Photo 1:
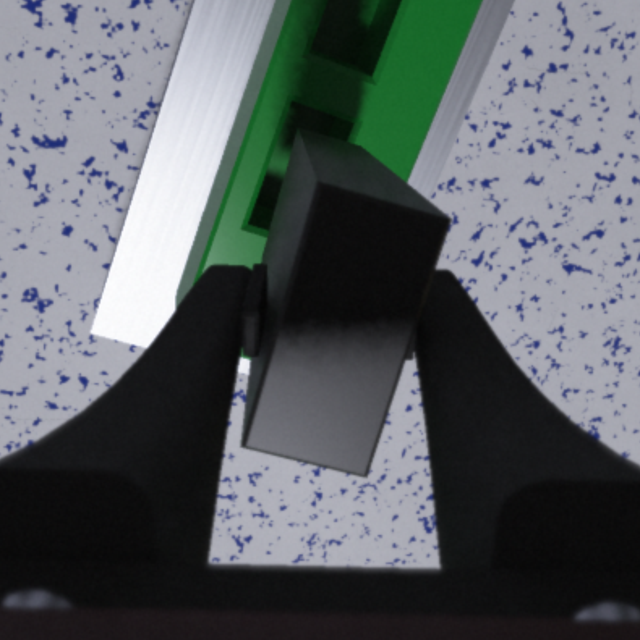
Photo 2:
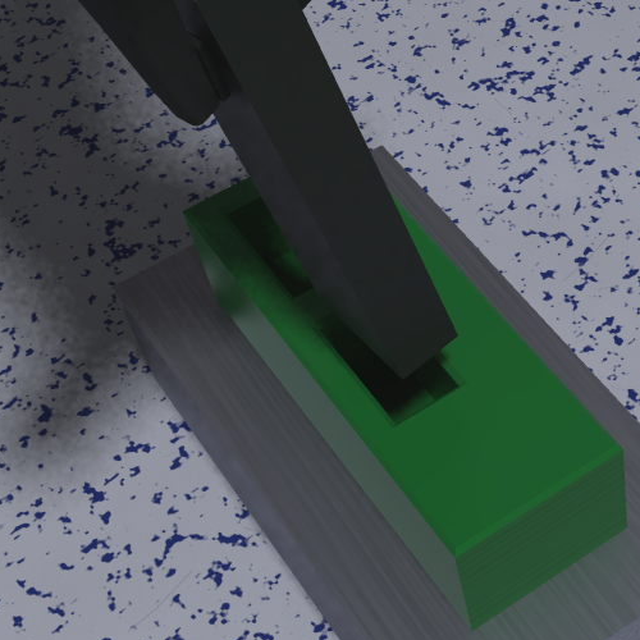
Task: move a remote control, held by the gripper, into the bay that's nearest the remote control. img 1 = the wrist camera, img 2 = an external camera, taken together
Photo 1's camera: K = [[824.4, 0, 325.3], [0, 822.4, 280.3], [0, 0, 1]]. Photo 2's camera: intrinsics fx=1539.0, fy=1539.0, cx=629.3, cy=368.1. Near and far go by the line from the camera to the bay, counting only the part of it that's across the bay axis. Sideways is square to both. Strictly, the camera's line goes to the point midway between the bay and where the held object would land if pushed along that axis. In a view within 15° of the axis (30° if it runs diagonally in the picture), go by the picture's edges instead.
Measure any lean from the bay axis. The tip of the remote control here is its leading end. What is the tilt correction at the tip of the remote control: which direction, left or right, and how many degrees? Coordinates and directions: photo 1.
Left, 2°
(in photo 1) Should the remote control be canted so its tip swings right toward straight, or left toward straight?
Left
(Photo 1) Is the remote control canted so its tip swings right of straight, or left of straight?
Right
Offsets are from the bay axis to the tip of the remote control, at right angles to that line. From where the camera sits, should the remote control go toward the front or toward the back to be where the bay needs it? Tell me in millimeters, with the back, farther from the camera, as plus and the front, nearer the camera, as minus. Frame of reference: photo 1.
-2.9 mm
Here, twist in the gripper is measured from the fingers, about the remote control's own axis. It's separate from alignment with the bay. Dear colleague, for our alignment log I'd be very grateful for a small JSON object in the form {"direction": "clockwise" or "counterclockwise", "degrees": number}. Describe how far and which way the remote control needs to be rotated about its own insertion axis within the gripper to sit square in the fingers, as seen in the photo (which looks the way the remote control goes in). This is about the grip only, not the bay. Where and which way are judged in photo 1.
{"direction": "counterclockwise", "degrees": 15}
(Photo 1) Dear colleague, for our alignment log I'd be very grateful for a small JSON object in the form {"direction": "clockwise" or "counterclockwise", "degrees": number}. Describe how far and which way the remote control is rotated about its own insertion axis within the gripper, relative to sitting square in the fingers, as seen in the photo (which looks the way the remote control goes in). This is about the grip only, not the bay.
{"direction": "clockwise", "degrees": 15}
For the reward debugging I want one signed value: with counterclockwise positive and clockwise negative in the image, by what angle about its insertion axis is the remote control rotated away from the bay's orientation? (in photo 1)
4°
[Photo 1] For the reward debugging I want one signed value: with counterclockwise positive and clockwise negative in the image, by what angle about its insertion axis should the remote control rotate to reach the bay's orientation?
-4°
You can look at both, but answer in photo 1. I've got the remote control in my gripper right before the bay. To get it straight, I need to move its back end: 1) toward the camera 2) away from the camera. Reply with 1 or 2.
2
